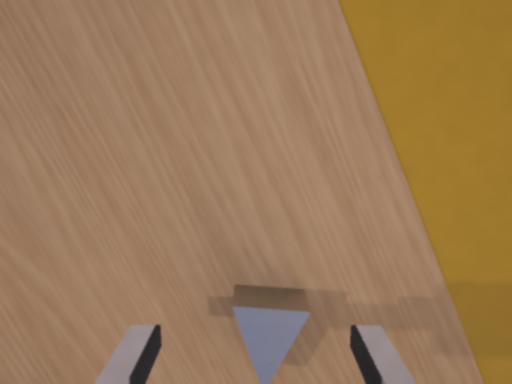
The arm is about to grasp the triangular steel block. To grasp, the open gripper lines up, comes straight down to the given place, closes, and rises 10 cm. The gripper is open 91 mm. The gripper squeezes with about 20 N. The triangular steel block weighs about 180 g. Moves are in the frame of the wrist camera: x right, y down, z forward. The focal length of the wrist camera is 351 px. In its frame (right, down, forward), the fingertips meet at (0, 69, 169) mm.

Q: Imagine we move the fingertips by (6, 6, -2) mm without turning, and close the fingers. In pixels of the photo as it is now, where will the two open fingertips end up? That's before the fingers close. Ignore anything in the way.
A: (172, 349) and (363, 349)

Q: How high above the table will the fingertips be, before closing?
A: 35 mm

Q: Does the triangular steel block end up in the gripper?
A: No
